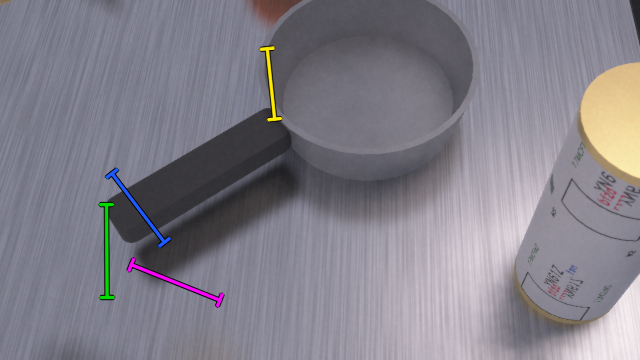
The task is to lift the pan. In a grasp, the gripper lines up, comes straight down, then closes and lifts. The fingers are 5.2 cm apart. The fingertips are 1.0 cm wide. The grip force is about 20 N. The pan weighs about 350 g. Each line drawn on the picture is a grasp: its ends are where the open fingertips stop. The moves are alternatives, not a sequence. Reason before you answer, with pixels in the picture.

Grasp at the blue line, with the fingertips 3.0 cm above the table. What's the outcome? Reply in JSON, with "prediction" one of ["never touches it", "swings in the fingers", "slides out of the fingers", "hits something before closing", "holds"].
Open fingertips: (111, 173) and (164, 242)
Way in: clear.
The fingers overlap it by 0.4 cm from their tips.
Width at the pads: 2.2 cm
Once gripped, the pads press on it head-on.
Weight: about 350 g
Center of mass: (355, 96), 13.7 cm horizontally from the middle of where it's gripped
That's more twist than the pads can resist.
Answer: {"prediction": "swings in the fingers"}

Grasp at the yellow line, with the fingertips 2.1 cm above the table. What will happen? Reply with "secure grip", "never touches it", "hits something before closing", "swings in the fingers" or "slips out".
Open fingertips: (267, 48) and (274, 119)
Way in: a finger hits the pan at (268, 102).
Answer: hits something before closing
